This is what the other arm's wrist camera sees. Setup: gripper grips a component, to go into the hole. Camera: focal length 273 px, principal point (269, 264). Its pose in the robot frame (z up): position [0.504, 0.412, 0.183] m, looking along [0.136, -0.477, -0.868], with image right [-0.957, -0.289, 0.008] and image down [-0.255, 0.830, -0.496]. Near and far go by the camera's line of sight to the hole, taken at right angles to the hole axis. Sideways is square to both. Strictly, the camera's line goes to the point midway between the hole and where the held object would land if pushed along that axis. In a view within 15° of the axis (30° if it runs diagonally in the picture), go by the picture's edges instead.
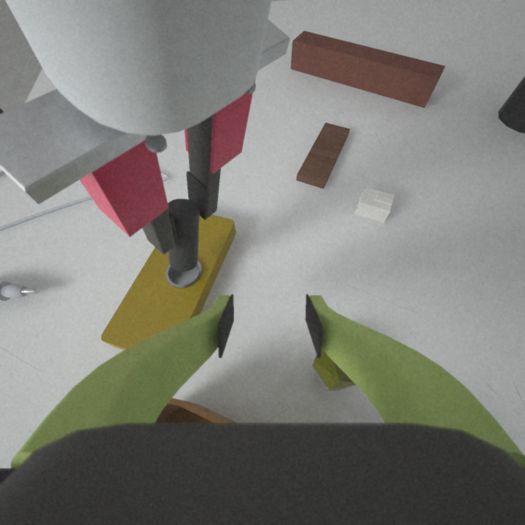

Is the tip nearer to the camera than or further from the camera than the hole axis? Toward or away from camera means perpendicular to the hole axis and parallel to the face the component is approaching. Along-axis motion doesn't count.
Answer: nearer

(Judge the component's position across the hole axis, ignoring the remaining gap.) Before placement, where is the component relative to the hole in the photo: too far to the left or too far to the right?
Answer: It's too far to the right.

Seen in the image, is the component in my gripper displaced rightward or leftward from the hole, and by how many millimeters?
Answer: Rightward, 3 mm

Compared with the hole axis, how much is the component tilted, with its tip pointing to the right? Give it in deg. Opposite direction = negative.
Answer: -17.6

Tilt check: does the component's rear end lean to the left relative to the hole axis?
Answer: no

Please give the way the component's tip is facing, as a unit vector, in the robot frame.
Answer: [0.12, 0.29, -0.95]

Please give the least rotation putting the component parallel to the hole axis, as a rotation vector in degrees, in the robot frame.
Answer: [-17, 7, 0]

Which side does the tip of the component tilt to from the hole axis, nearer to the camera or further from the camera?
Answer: nearer

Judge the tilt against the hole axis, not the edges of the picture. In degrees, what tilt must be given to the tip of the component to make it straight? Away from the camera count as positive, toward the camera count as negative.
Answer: +5.9°
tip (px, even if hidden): (183, 262)
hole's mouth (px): (183, 271)
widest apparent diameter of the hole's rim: 32 px
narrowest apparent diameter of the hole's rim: 26 px
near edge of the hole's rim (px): (190, 283)
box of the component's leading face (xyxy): [170, 253, 196, 271]
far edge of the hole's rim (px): (177, 259)
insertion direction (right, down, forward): [-0.01, 0.50, 0.87]
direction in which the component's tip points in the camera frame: [-0.21, 0.68, 0.70]
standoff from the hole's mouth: 14 mm
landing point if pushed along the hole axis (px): (188, 272)
